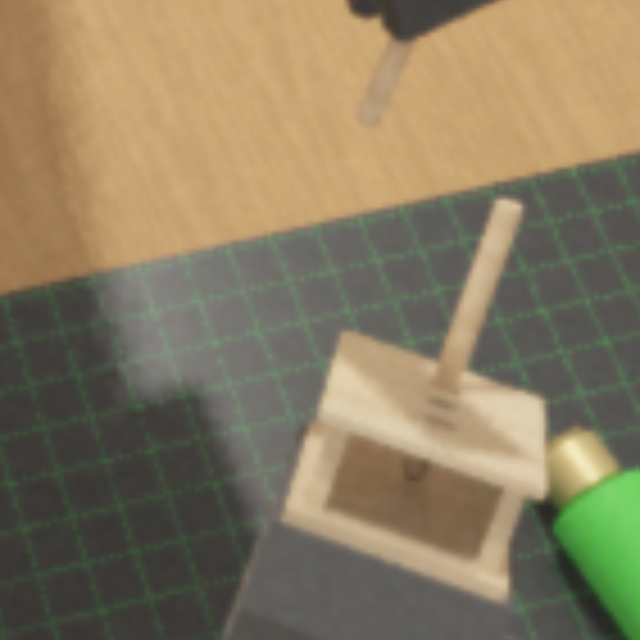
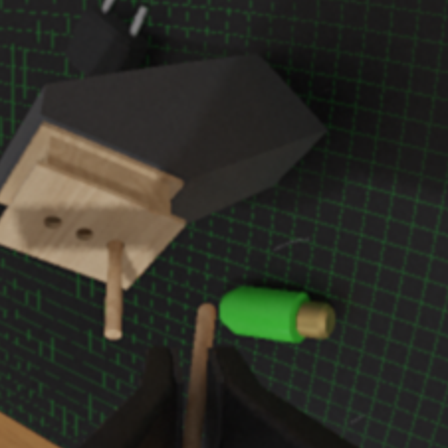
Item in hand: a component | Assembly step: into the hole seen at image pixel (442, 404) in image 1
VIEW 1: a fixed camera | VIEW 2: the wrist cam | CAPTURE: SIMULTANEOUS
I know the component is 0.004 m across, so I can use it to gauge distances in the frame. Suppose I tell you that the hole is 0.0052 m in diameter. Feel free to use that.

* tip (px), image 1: (364, 125)
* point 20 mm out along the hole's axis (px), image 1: (486, 282)
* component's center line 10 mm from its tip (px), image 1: (389, 69)
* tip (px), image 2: (207, 305)
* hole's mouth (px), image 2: (84, 234)
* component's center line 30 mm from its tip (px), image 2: (195, 415)
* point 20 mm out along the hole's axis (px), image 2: (80, 290)
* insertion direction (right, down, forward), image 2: [0.00, -0.76, 0.65]
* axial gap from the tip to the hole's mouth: 33 mm
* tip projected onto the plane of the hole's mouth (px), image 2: (199, 209)
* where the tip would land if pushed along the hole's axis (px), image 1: (299, 313)
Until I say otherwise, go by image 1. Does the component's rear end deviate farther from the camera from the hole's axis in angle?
no
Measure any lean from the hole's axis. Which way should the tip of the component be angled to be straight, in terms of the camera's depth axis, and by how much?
Toward the camera, 6.8°
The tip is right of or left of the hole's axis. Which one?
left
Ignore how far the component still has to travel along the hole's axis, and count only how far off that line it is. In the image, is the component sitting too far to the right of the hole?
No
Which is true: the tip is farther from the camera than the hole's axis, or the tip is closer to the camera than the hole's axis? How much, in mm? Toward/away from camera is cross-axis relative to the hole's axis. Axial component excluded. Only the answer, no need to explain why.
farther, 21 mm
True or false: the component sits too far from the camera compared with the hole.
True
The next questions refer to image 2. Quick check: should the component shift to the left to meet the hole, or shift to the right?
It should shift to the left.
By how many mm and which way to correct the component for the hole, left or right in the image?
31 mm left
